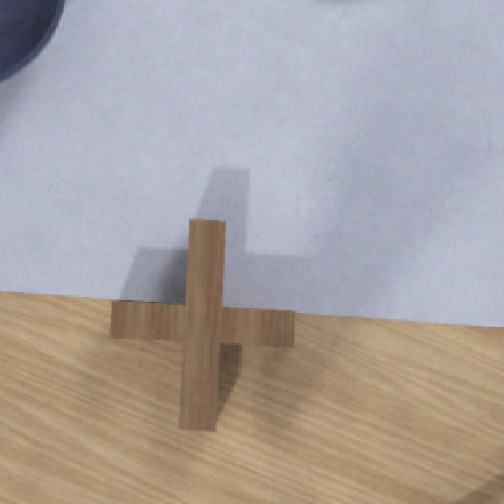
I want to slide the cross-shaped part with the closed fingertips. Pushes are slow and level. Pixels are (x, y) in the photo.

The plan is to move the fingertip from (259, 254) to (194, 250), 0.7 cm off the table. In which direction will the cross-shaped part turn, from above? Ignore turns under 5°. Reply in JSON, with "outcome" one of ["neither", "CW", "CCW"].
{"outcome": "CCW"}
